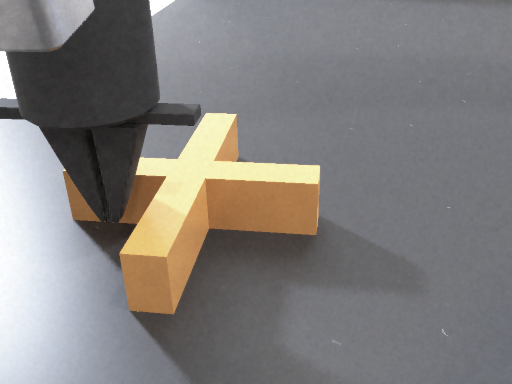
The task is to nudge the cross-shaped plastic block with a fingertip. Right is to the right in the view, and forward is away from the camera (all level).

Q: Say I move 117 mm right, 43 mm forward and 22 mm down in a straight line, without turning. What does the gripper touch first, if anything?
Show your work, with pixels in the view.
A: Path of the gripper's tip: (112, 219) to (326, 208)
Height above the table: 14 mm to -8 mm
After 16 mm, a finger hits the cross-shaped plastic block at (164, 181).
Answer: The cross-shaped plastic block
